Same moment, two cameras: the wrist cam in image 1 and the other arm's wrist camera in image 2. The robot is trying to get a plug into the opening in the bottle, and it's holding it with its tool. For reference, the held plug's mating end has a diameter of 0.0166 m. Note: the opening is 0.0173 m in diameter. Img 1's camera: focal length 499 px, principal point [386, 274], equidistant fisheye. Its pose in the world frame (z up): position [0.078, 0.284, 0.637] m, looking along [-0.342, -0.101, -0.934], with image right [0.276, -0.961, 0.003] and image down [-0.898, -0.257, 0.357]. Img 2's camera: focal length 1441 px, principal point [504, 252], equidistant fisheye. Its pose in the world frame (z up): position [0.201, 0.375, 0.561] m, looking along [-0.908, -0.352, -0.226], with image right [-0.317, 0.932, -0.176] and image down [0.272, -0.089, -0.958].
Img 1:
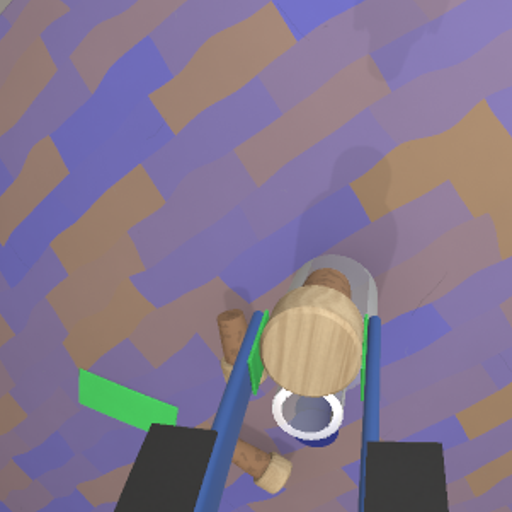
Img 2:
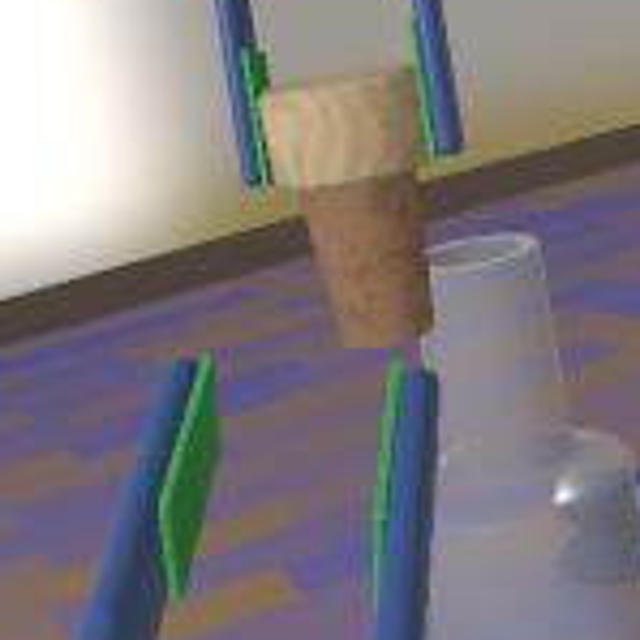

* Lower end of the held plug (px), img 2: [388, 332]
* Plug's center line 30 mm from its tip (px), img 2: [347, 131]
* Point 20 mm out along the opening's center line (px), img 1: [298, 452]
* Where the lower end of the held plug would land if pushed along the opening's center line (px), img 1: [327, 289]
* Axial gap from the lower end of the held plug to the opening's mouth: 0.0002 m

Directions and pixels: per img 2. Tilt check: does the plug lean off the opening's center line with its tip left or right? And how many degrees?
0.0°
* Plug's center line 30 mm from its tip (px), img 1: [313, 339]
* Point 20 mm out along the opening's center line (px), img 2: [450, 140]
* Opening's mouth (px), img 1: [307, 412]
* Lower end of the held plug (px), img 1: [327, 290]

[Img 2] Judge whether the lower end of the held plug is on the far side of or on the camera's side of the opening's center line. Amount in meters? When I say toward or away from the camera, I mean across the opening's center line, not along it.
Camera's side, 0.0419 m

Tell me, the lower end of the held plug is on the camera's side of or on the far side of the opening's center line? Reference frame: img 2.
Camera's side
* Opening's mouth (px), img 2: [471, 252]
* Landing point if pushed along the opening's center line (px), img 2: [389, 333]
